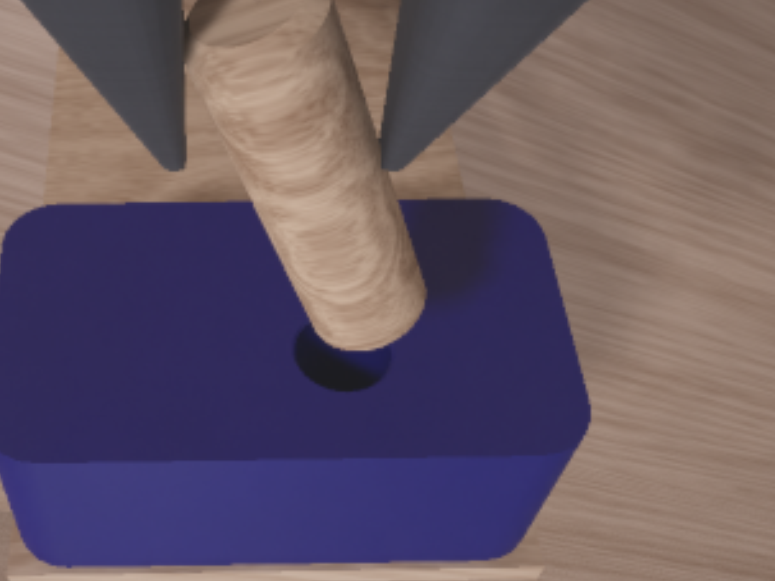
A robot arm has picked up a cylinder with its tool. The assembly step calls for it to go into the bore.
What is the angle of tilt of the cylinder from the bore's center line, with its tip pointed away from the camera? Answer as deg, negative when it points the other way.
5

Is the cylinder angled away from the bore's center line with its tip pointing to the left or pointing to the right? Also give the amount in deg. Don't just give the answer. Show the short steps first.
Tip at (370, 309)
50 mm back along its center line: (261, 39)
If it were straight, that would be at (434, 11)
The difference has a component of 164.1 px to the left
At about 9.48 px/mm, that's 164.1 / 9.48 = 17.3 mm
Its back end leans asin(17.3 / 50) = 20° that way, so its tip points to the right
Answer: 20 degrees right

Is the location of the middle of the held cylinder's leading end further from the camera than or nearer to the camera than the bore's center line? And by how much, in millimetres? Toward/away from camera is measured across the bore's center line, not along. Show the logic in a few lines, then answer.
Tip at (370, 309), bore at (343, 349)
Gap along the axis ≈ 29.5 mm
Pushed straight in, it lands at (346, 417)
Its miss has a component of 66.4 px nearer to the camera
Scale that way ≈ 4.72 px/mm
Offset = 66.4 / 4.72 = 14.1 mm
Answer: 14.1 mm nearer
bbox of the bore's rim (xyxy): [295, 312, 391, 389]
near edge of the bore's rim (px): (335, 388)
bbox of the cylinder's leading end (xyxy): [327, 274, 414, 346]
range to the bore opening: 18.2 cm
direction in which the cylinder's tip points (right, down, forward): [0.36, 0.50, 0.79]
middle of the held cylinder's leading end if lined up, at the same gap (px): (364, 236)
